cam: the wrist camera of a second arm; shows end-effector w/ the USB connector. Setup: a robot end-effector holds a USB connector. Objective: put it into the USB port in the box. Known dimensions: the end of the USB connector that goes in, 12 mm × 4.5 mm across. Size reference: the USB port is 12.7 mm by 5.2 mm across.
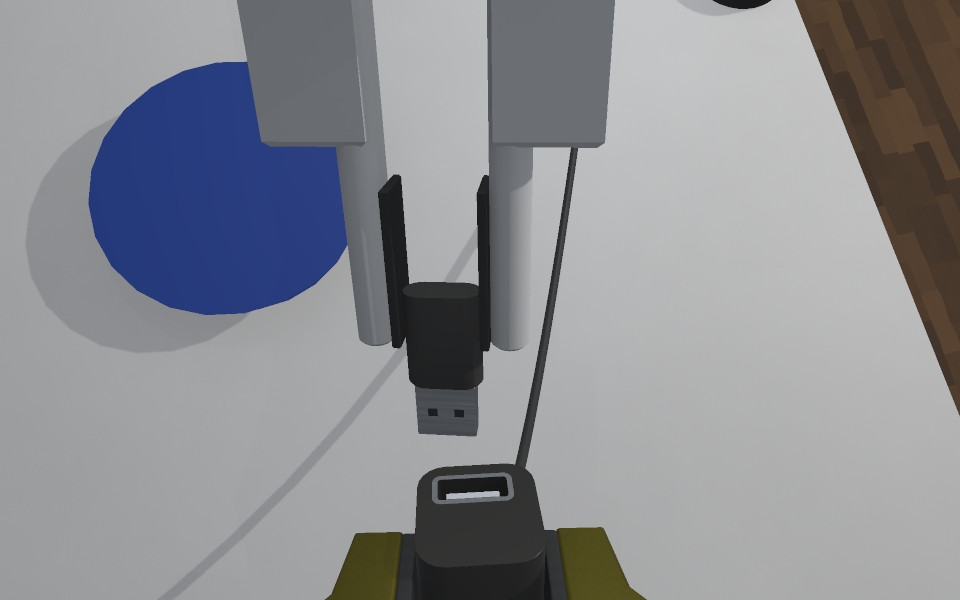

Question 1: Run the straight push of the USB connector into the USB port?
Not yet. Turn the USB connector 9° counterclockwise, as seen from its back end. Shift the USB connector 4 mm right and 17 mm towards the camera. Then guide it straight in.

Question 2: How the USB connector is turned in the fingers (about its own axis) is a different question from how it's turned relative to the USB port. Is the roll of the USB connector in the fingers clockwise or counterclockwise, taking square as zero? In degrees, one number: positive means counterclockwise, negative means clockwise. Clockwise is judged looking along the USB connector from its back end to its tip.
0

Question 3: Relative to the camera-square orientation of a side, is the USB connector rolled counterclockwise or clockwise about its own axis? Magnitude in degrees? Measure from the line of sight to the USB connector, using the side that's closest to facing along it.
Clockwise, 10°

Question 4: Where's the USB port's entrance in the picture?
(472, 488)

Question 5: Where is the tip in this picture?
(448, 429)

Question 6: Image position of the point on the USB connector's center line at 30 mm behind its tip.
(442, 297)

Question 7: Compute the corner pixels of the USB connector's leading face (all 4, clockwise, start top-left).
(422, 421), (478, 423), (476, 437), (418, 434)

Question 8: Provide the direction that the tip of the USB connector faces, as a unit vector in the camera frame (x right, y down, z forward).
[0.02, 0.91, 0.42]

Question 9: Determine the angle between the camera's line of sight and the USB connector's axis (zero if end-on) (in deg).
53°

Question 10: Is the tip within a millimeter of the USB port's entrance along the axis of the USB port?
Yes

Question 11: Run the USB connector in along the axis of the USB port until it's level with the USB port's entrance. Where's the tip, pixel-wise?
(448, 429)
